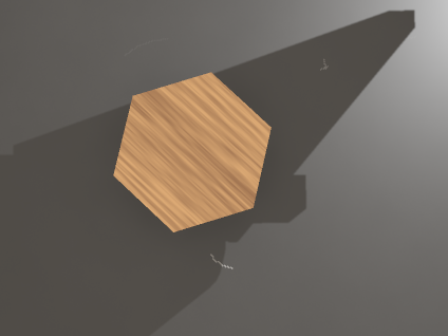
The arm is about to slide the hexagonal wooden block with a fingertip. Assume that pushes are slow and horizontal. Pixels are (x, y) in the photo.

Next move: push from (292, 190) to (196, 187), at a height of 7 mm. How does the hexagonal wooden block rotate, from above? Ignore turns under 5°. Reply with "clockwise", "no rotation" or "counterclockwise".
clockwise
